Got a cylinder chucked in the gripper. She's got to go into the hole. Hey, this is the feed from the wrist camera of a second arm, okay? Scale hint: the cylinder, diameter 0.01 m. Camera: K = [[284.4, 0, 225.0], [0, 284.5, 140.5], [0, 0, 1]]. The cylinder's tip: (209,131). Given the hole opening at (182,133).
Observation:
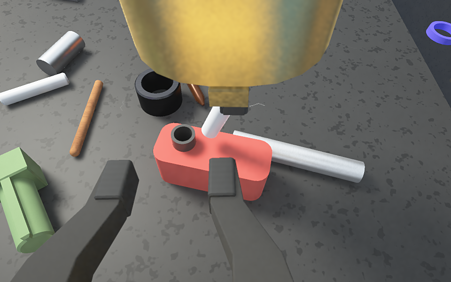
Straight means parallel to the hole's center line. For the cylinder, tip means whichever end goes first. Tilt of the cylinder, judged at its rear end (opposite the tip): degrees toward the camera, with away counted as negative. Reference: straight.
3°
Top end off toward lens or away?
toward
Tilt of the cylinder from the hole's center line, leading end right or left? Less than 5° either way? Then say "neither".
Left
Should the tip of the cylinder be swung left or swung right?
It should be swung right.
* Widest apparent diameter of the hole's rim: 18 px
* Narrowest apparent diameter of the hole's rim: 15 px
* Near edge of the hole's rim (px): (183,141)
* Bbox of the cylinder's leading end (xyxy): [202, 126, 215, 137]
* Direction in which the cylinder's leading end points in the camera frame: [-0.36, 0.50, 0.79]
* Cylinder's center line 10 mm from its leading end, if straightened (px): (208,121)
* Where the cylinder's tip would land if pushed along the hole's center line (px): (209,133)
